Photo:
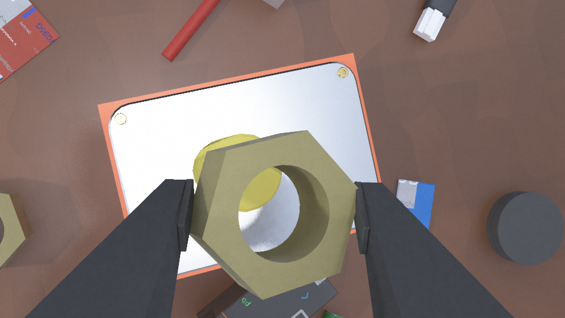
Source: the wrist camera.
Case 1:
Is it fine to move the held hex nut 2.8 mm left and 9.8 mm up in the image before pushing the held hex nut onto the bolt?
Not yet. Swing the held hex nut's rear end 9° left, pivoting on its leading end. Then make that move, and guide it straight on.
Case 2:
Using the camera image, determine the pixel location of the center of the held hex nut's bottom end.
[259, 208]
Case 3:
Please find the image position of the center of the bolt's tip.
[244, 172]
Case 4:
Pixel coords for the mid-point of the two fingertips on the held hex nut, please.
[273, 192]
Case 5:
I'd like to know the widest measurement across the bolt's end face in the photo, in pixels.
73 px
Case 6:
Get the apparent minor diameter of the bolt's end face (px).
71 px
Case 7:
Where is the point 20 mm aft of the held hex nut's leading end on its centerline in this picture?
[284, 213]
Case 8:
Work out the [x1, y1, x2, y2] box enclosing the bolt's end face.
[208, 136, 280, 208]
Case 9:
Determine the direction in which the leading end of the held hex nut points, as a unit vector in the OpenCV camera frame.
[-0.36, 0.00, 0.93]
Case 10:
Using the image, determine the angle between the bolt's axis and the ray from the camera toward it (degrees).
8°
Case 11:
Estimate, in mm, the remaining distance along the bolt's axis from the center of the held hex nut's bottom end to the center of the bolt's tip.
Unclear when looking along the axis: probably 4 to 23 mm. A look from the side would help.
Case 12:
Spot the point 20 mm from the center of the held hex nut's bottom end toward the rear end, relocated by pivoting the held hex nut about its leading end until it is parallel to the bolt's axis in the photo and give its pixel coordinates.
[272, 213]
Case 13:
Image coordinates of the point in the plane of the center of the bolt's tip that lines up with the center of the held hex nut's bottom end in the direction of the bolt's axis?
[253, 205]
